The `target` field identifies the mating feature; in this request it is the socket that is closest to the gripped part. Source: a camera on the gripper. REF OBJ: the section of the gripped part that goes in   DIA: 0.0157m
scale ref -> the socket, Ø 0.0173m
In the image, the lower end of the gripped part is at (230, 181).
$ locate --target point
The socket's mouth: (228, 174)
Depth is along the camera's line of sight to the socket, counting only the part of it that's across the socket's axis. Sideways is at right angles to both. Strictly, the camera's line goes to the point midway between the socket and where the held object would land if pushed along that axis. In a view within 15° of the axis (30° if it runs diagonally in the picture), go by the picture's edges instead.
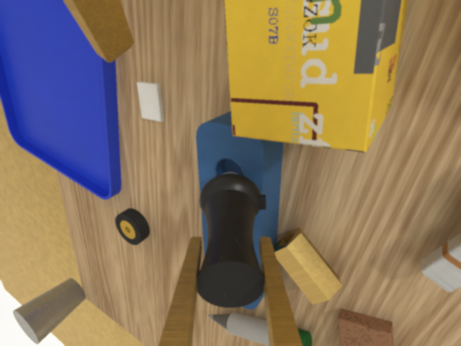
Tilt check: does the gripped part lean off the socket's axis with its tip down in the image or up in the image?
up
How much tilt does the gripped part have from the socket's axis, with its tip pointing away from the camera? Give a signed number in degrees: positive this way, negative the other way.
21
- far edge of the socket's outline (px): (219, 182)
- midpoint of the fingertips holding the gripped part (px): (230, 242)
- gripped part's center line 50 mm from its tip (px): (230, 253)
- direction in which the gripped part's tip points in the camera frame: [0.00, -0.51, 0.86]
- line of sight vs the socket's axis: 41 degrees
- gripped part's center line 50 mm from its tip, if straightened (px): (162, 234)
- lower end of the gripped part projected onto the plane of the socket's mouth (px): (234, 178)
